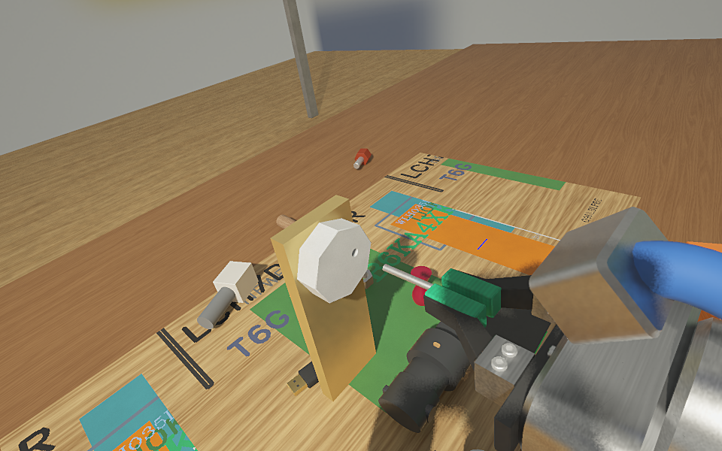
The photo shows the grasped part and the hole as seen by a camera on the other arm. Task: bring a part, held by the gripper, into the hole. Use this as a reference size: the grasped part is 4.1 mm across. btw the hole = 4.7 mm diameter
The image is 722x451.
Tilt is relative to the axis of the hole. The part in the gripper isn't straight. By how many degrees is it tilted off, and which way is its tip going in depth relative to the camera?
6°, tip toward the camera
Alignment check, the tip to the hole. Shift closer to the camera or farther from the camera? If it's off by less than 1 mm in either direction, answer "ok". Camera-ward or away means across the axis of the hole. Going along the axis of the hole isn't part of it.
closer
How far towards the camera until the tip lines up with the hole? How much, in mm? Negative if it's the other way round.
3.7
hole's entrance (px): (354, 252)
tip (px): (384, 267)
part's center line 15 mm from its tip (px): (407, 277)
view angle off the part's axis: 66 degrees
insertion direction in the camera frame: [-0.75, -0.28, 0.59]
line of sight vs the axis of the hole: 54 degrees
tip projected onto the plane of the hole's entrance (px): (357, 255)
